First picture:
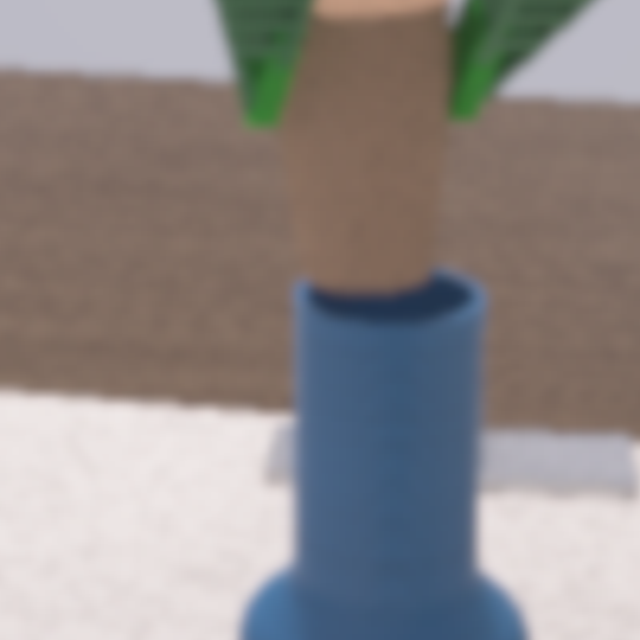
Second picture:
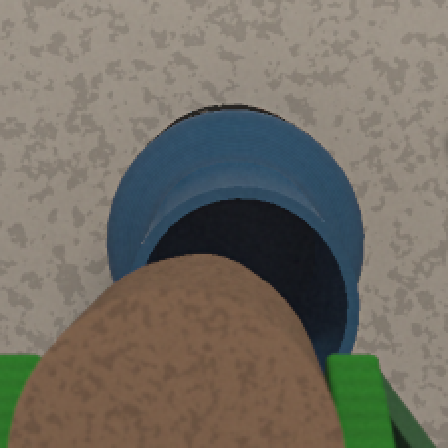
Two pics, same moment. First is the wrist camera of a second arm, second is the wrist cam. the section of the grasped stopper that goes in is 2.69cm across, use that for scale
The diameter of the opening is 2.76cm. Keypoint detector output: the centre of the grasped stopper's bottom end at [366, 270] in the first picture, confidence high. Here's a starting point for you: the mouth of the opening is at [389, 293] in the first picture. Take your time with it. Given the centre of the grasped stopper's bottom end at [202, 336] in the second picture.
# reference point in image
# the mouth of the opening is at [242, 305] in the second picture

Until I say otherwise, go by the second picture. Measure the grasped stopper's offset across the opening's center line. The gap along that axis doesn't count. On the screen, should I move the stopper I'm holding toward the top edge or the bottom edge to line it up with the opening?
top

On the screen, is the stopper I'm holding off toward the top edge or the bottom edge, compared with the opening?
bottom

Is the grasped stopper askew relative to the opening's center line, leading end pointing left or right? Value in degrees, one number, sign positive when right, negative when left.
2

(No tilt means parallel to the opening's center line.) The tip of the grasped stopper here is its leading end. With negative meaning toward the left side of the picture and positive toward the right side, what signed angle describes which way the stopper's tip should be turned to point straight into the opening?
-2°
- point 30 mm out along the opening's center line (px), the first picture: [393, 110]
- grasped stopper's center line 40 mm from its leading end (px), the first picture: [360, 22]
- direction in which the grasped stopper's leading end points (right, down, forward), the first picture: [0.02, 0.99, 0.11]
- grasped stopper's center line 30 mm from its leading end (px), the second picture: [186, 411]
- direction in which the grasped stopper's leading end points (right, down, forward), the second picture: [0.07, 0.11, 0.99]
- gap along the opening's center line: 5 mm
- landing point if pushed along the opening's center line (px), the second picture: [203, 327]
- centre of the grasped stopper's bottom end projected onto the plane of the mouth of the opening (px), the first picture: [365, 301]

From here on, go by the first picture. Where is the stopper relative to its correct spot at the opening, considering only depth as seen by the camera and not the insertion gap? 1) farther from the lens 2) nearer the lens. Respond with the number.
2
